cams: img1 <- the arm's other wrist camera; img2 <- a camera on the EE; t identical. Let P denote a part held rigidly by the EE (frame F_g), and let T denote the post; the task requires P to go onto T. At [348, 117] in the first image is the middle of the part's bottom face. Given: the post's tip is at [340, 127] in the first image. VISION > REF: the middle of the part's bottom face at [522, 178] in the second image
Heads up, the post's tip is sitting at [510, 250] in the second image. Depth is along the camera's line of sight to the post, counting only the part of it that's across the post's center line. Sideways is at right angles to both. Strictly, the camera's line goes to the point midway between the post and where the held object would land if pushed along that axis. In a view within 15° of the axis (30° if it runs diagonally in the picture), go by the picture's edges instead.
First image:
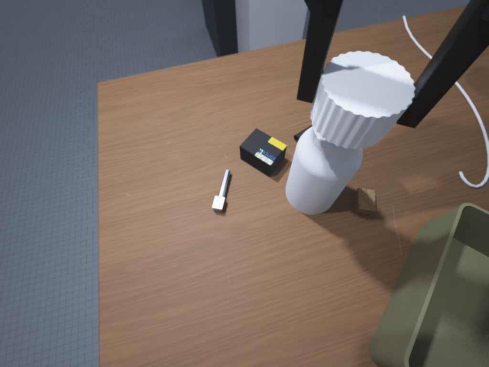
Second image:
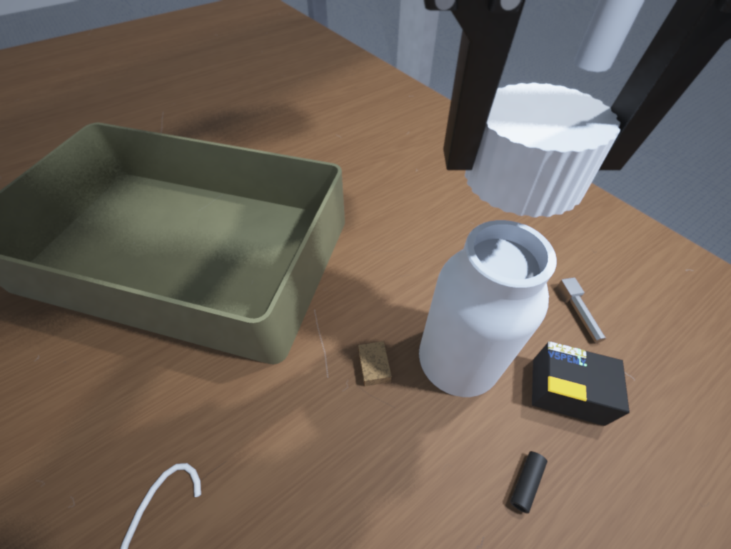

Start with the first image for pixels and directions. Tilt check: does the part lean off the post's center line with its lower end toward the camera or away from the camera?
Away
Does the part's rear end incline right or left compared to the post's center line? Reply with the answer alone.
Right
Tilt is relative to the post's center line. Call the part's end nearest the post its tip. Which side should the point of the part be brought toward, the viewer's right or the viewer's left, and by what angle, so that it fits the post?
The viewer's right, 2°
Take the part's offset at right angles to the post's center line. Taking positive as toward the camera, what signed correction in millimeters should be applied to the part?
-14.7 mm
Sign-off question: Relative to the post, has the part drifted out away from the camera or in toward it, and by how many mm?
In toward the camera, 14.7 mm
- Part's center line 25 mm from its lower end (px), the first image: [366, 82]
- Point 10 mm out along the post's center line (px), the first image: [345, 117]
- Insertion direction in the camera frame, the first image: [0.03, 0.46, 0.89]
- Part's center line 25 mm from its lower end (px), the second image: [546, 115]
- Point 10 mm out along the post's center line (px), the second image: [518, 233]
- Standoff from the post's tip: 25.1 mm
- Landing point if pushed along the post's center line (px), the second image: [503, 224]
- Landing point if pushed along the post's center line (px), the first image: [335, 143]
